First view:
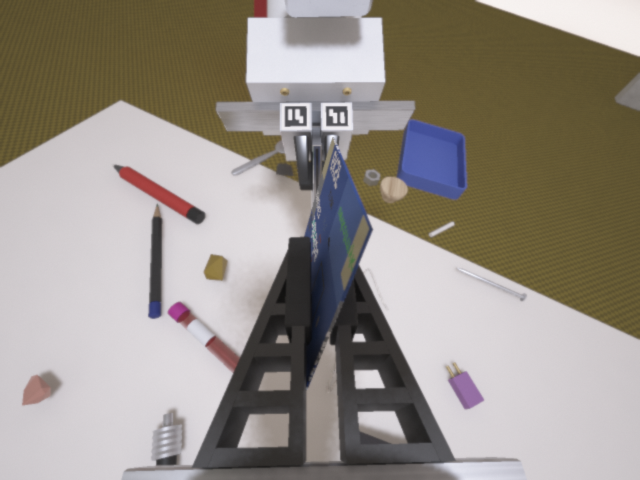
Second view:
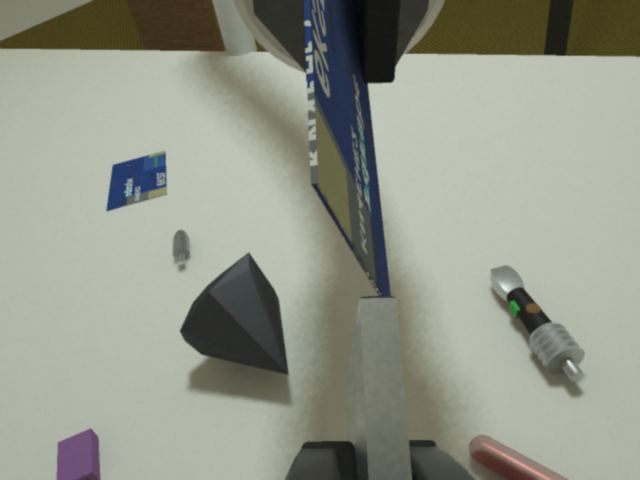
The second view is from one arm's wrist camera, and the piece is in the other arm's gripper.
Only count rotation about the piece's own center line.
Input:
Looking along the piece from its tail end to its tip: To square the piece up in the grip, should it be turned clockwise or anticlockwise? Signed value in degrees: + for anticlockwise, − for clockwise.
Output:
16

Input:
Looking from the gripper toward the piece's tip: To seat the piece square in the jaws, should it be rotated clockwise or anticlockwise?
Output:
Anticlockwise
